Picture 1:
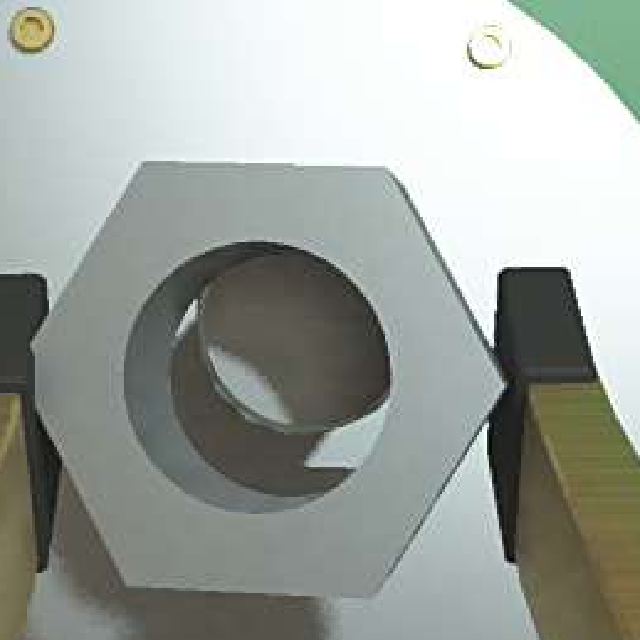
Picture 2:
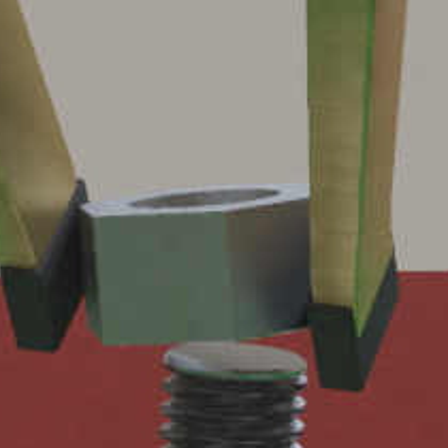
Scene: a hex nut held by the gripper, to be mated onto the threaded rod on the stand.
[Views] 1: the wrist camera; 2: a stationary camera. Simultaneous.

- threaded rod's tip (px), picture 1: [308, 321]
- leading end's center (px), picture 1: [288, 374]
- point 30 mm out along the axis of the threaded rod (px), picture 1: [315, 317]
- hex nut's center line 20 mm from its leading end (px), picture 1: [256, 376]
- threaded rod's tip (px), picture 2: [235, 355]
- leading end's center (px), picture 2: [214, 325]
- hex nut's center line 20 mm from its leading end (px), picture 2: [204, 201]
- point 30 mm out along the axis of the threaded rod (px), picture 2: [247, 171]
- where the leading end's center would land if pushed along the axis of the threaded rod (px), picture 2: [212, 359]
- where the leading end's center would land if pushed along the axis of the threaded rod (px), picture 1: [288, 373]

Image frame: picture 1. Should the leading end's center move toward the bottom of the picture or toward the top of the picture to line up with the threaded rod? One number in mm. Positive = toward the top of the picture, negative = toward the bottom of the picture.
+5

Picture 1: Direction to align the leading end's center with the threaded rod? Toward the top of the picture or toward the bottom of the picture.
up
